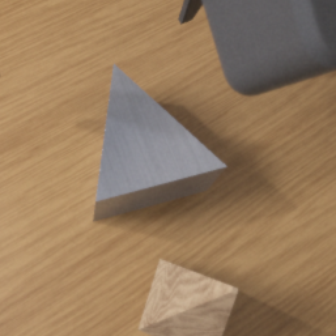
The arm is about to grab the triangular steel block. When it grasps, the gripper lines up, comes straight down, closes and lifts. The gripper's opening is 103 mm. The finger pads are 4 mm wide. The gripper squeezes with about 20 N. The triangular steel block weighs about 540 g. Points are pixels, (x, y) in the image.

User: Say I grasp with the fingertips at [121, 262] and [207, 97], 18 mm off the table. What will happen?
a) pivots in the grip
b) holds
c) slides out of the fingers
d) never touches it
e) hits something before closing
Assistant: c
